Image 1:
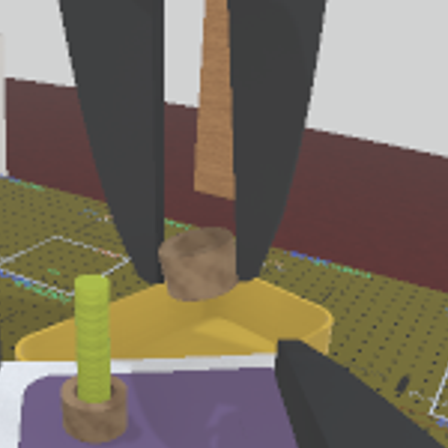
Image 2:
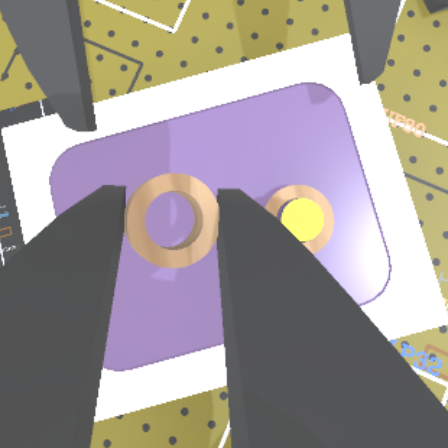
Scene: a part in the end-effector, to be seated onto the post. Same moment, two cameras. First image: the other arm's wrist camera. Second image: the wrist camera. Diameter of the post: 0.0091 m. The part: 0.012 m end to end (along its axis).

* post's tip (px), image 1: (91, 281)
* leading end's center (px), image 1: (204, 284)
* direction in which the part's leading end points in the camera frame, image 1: [0.21, 0.92, 0.34]
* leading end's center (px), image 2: (167, 219)
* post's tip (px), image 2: (302, 219)
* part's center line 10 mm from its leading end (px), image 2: (173, 220)
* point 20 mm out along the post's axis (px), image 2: (305, 219)
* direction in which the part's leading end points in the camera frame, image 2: [-0.22, 0.16, 0.96]
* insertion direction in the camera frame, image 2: [0.05, 0.19, 0.98]
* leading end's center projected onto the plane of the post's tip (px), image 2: (169, 219)
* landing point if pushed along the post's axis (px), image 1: (204, 293)
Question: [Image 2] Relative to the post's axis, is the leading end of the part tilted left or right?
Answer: left
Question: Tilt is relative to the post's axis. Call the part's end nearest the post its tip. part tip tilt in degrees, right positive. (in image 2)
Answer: -15.5
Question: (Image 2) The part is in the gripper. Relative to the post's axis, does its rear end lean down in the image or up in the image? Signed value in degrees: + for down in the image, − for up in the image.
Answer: 1.3
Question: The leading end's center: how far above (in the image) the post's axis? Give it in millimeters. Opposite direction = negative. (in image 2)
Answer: 0.1
